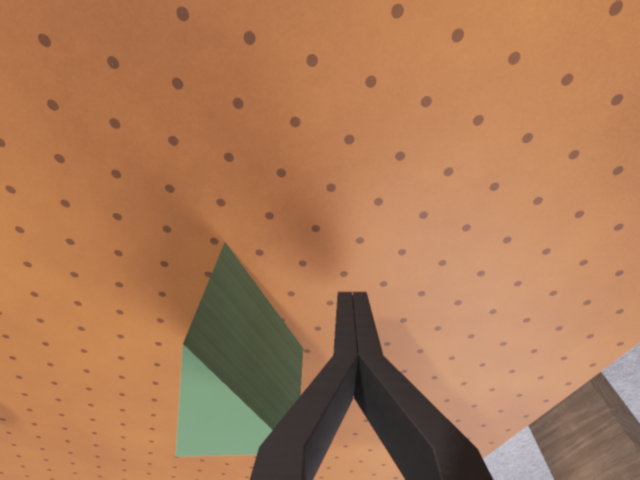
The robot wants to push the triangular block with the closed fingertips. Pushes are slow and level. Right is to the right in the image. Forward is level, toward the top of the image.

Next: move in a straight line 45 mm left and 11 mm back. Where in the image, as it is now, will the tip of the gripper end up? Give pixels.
(226, 335)

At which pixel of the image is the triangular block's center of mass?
(236, 365)

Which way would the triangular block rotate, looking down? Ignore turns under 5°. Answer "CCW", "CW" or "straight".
CCW
